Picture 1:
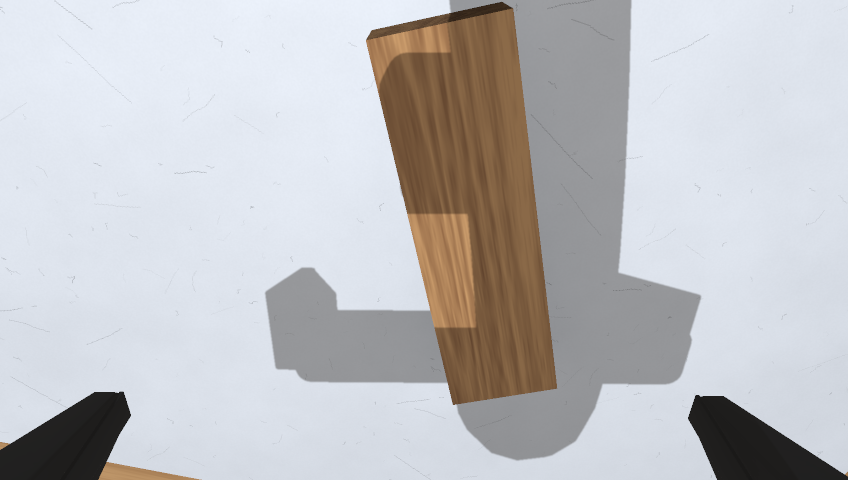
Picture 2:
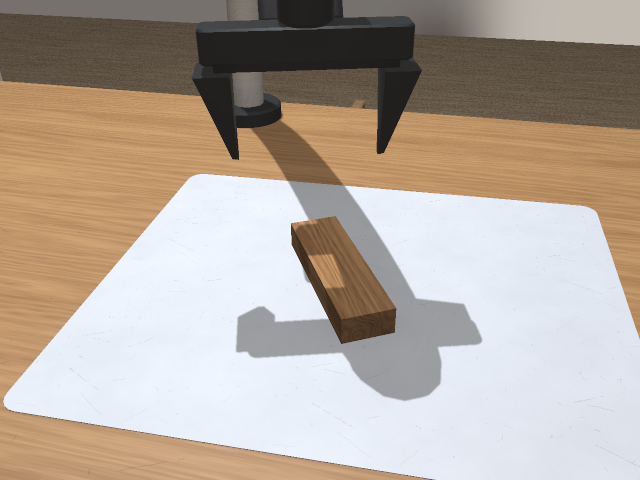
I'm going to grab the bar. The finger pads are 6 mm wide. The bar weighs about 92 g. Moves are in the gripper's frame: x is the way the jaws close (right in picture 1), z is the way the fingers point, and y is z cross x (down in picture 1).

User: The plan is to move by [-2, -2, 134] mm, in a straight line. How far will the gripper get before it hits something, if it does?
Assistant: About 116 mm

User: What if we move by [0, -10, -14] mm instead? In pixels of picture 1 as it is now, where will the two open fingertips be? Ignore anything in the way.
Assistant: [75, 420] and [745, 424]

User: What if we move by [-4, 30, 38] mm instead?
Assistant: [202, 382] and [589, 385]

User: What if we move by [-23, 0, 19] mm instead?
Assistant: [61, 338] and [549, 342]

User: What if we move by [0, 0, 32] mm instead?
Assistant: [189, 306] and [633, 310]

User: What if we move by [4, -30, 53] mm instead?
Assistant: [214, 157] and [642, 163]
